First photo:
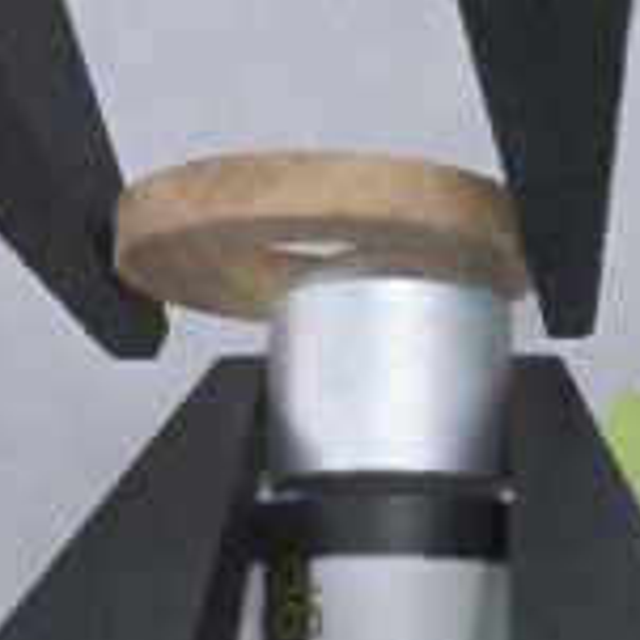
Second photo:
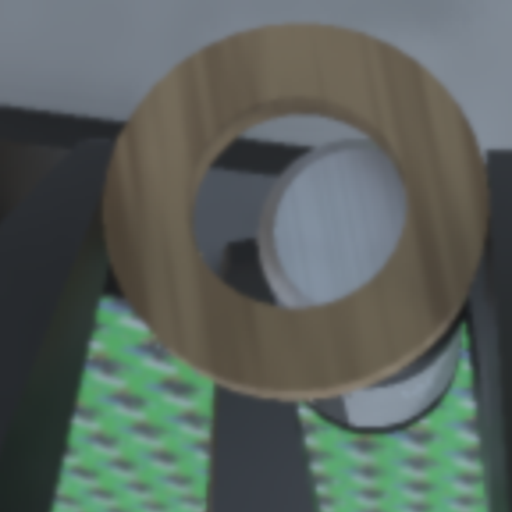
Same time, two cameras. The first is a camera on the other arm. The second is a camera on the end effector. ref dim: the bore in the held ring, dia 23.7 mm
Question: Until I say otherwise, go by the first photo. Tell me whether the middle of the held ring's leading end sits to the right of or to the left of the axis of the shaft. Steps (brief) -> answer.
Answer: Leading end at [330, 278], shaft at [391, 292]
Gap along the axis ≈ 2.0 mm
Pushed straight on, it lands at [329, 298]
Its miss has a component of 61.9 px left
Scale that way ≈ 10.36 px/mm
Offset = 61.9 / 10.36 = 6.0 mm
Final answer: left
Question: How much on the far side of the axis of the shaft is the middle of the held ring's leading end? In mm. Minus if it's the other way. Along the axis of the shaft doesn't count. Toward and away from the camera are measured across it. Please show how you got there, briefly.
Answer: The first photo: leading end at [330, 278], shaft at [391, 292]
The second photo: leading end at [300, 215], shaft at [360, 229]
Let g be the gap along the axis, d the offset away from the first photo's camera, and s the offset to the right in the first photo
s ≈ -6.0 mm
In the first photo it looks 1.2 mm out along the axis: 0.97 g - 0.26 d = 1.2
In the second photo it looks 2.4 mm out along the axis: 0.27 g + 0.95 d + 0.16 s = 2.4
Solving: g = 2.0 mm, d = 3.0 mm
Final answer: 3.0
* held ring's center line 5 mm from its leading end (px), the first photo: [331, 229]
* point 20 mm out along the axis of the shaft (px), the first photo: [394, 95]
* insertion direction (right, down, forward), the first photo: [0.00, 0.98, -0.21]
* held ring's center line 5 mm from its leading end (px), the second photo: [297, 202]
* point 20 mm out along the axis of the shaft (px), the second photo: [354, 175]
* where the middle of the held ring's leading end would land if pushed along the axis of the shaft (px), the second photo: [301, 220]
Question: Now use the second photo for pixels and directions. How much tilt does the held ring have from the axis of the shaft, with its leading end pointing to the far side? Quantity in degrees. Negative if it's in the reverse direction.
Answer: 0
